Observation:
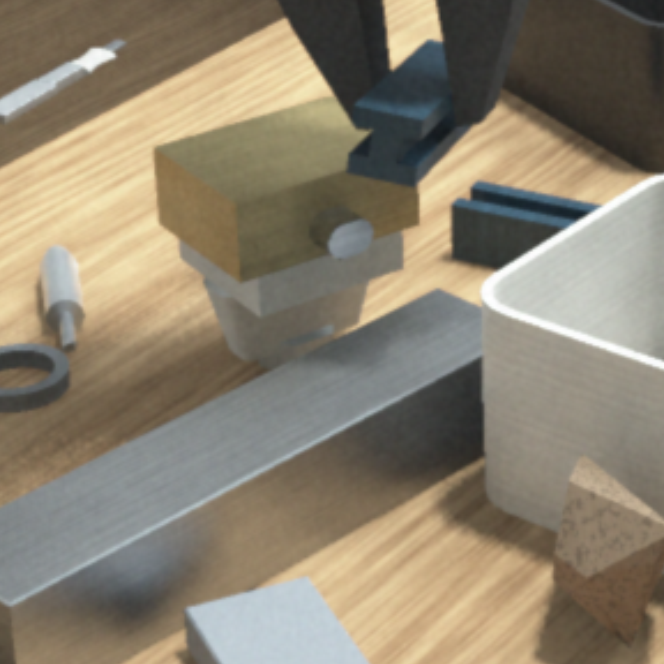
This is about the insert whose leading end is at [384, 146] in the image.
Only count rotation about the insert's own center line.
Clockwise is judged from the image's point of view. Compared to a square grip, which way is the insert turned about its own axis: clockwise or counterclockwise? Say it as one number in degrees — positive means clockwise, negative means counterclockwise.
15
